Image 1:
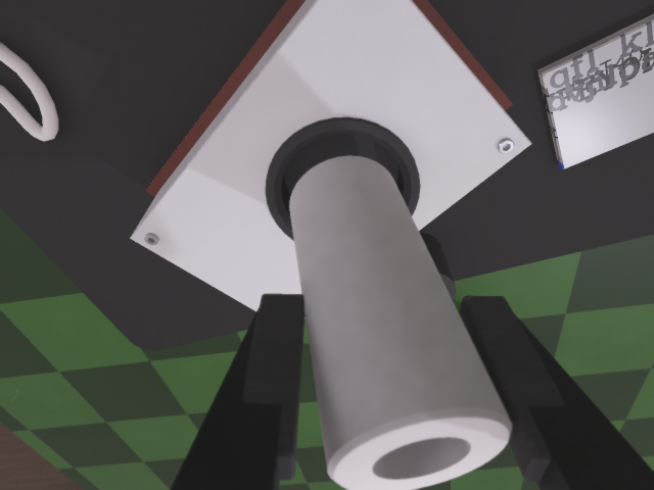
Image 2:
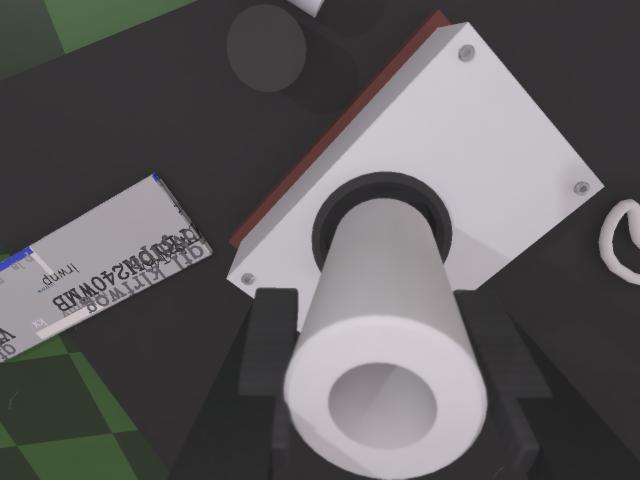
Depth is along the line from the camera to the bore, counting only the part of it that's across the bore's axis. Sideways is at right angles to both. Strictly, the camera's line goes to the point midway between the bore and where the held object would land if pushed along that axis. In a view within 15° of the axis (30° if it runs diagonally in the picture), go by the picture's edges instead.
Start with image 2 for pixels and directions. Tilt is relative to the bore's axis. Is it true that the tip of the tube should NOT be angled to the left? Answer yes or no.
no

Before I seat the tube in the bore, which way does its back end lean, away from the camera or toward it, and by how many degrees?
Toward the camera, by 8 degrees.

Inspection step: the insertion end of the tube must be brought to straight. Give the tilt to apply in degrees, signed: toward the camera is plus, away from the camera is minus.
8°
